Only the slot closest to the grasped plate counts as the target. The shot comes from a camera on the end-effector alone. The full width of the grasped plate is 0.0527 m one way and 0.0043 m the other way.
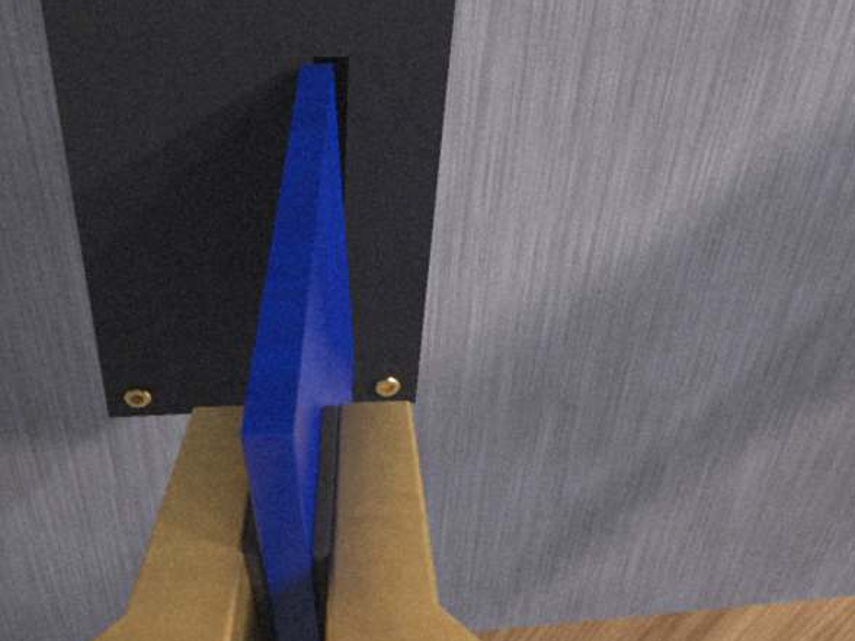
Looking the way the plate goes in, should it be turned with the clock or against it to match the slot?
With it
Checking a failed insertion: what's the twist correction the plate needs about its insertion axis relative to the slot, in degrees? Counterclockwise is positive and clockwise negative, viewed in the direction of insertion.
-5°
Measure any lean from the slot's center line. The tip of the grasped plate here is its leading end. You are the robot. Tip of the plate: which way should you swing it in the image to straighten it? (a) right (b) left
b
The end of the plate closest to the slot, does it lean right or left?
It leans right.
